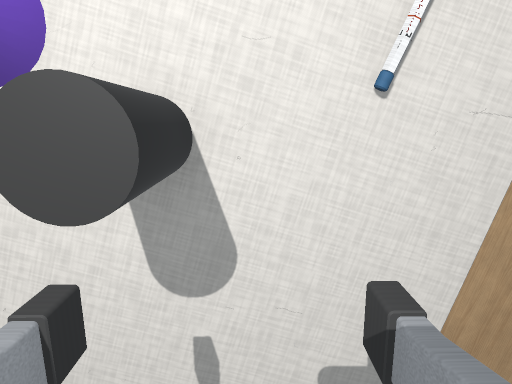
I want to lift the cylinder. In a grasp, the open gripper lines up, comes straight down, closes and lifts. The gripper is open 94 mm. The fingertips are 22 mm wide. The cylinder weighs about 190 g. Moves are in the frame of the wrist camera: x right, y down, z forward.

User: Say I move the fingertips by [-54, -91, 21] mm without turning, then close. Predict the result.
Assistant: It slips out as the fingers close.

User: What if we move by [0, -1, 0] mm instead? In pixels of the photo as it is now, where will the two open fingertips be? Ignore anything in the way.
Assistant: [84, 315] and [364, 312]

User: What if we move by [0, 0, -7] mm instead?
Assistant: [71, 326] and [371, 322]

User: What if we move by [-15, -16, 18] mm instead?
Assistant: [69, 260] and [311, 257]
